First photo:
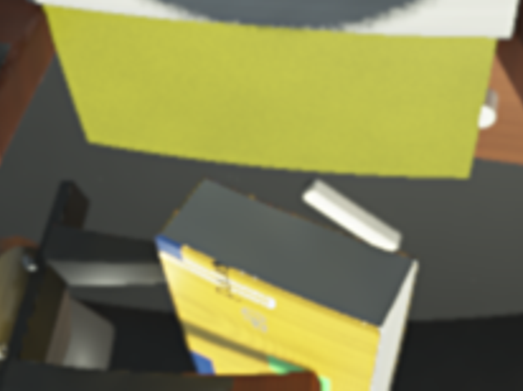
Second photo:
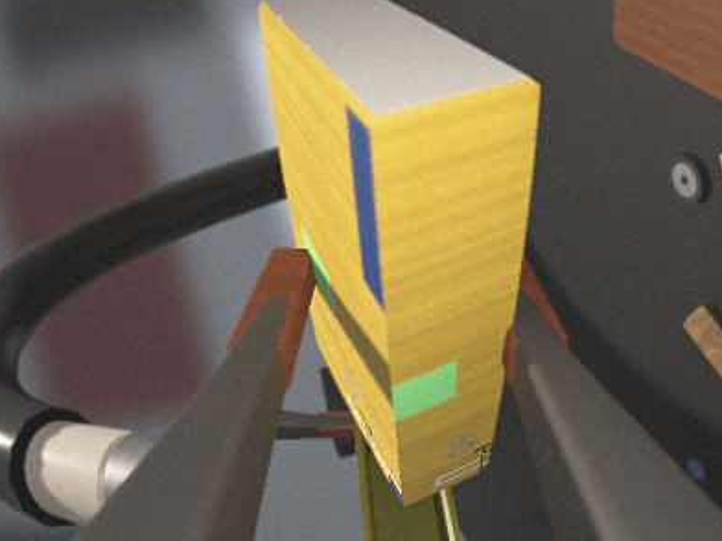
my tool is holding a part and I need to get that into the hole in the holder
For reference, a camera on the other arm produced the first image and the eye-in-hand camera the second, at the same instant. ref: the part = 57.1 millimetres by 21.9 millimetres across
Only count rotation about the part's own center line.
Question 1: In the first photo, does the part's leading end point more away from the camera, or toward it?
toward
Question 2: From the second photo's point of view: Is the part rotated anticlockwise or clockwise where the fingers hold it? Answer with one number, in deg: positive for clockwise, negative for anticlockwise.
-24
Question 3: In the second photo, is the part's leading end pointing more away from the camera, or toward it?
away
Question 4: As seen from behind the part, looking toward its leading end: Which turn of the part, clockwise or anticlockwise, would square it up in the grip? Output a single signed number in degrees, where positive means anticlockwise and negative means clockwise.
-24
